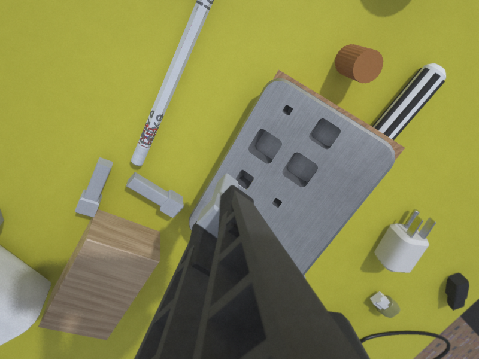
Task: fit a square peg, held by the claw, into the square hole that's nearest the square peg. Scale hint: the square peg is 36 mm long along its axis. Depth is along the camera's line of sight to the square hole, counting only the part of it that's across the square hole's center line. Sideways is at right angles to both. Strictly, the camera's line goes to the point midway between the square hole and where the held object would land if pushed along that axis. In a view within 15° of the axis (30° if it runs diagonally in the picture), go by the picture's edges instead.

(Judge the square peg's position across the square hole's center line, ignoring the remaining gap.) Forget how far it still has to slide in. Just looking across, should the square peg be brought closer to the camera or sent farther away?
farther away

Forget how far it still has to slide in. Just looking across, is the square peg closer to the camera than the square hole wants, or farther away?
closer

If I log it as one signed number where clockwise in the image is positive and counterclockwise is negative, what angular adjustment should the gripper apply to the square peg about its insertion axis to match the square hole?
-11°

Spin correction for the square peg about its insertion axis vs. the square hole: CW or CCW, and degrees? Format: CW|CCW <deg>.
CCW 11

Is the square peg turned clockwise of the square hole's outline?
Yes.

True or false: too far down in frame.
False

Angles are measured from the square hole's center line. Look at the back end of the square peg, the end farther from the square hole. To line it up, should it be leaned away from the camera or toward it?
Away

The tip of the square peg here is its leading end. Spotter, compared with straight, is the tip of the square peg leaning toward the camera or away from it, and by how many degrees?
Away from the camera, 5°

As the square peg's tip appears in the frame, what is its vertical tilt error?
Tip tilted up

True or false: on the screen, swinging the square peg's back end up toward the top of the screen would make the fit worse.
False
